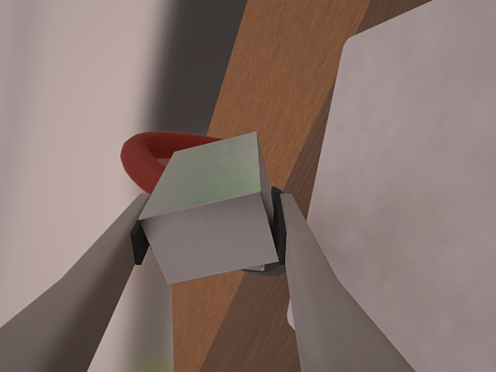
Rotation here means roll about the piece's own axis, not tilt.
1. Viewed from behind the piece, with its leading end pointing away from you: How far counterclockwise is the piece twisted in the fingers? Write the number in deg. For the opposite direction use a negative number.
14.5

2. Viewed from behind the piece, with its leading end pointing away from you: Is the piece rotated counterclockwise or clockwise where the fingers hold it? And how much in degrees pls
14.5° counterclockwise

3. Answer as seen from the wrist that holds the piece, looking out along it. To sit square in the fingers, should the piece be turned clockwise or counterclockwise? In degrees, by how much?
14.5° clockwise

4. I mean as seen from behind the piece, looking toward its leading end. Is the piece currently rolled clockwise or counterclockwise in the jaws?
counterclockwise
